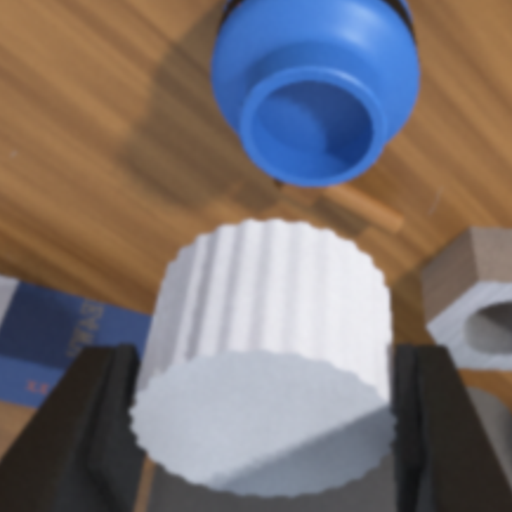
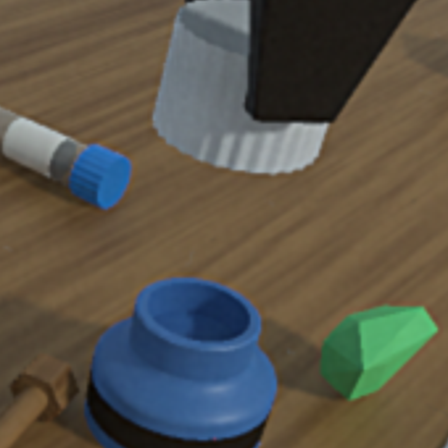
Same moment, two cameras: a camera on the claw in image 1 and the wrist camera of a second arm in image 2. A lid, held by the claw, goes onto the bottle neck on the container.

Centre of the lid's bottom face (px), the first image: [276, 303]
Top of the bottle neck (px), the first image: [312, 132]
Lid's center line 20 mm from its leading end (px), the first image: [265, 419]
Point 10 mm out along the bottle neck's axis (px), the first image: [310, 166]
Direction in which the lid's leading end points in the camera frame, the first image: [0.00, -0.68, 0.74]
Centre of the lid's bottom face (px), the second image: [234, 133]
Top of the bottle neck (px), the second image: [198, 311]
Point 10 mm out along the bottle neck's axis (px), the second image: [207, 274]
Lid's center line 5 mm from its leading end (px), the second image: [241, 110]
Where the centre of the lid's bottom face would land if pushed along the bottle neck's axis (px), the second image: [193, 301]
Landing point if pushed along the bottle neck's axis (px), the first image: [291, 133]
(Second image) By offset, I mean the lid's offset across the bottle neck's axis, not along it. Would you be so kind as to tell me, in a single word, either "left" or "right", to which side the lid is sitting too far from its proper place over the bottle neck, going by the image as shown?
left
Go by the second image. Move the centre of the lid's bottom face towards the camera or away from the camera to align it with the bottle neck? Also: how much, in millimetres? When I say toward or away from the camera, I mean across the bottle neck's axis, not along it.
Towards, 3.6 mm
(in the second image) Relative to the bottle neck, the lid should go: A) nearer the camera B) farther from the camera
A
